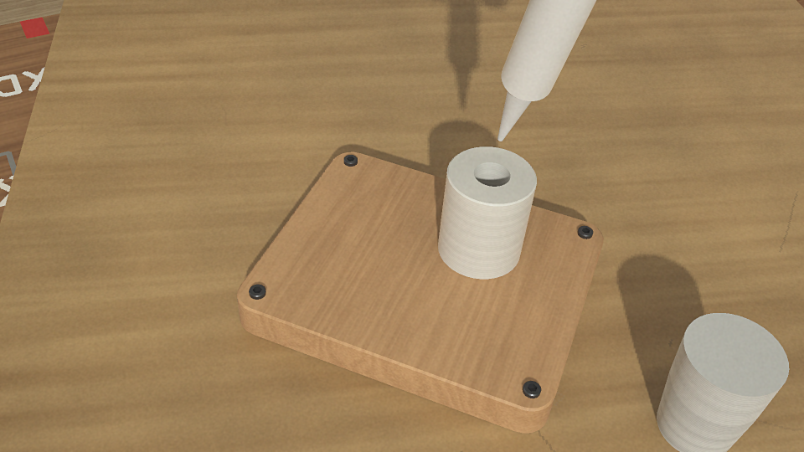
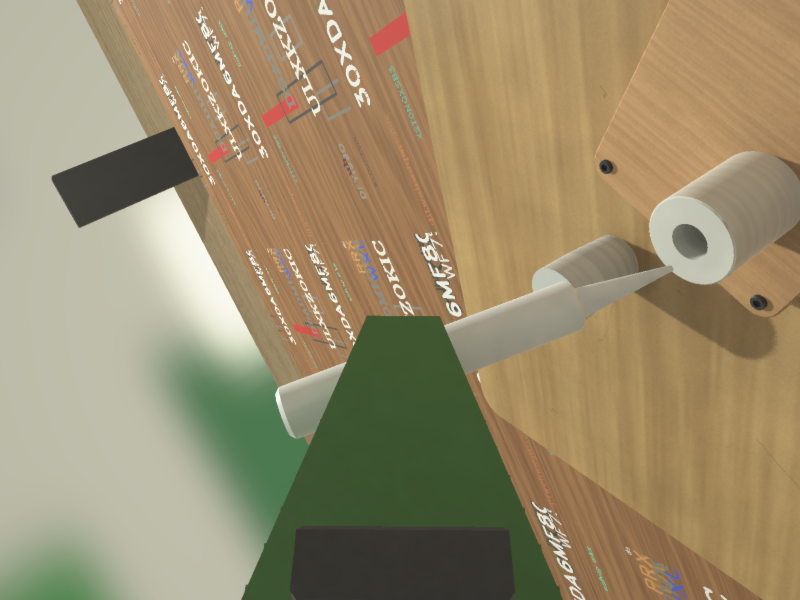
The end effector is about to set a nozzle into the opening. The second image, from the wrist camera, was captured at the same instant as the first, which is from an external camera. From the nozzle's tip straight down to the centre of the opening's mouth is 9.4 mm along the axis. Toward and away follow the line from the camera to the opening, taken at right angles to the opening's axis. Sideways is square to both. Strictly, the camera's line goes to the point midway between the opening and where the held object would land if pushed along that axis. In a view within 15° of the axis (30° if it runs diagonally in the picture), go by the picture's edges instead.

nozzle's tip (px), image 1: [500, 138]
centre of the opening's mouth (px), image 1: [492, 174]
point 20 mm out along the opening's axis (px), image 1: [503, 108]
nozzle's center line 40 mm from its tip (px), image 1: [548, 32]
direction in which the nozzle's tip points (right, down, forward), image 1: [-0.13, 0.43, 0.89]
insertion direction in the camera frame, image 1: [-0.06, 0.71, 0.70]
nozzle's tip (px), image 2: [671, 268]
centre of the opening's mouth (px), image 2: [689, 242]
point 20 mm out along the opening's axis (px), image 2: [631, 282]
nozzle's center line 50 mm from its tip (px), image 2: [462, 347]
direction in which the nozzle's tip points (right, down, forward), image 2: [0.93, -0.34, 0.10]
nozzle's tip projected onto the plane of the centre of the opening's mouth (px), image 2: [697, 249]
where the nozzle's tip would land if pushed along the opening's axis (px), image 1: [495, 168]
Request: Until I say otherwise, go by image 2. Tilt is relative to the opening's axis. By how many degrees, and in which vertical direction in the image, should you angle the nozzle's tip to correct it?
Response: 13° up
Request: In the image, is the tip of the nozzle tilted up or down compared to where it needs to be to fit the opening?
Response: down
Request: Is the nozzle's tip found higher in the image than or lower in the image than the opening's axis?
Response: lower
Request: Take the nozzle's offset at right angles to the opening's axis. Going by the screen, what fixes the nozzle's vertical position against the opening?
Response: Bring it higher
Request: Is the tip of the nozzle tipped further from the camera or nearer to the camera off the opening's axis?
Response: nearer
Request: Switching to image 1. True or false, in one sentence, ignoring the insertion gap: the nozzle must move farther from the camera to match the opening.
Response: False, it must not move farther from the camera.
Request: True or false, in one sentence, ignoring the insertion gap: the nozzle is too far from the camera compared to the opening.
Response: True, it is too far from the camera.
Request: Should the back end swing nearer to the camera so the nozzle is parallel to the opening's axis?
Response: no
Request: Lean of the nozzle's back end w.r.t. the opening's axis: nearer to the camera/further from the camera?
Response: nearer
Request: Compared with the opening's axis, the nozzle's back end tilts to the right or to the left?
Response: right
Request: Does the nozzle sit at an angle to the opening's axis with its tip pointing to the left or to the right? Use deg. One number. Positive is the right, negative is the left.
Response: -8
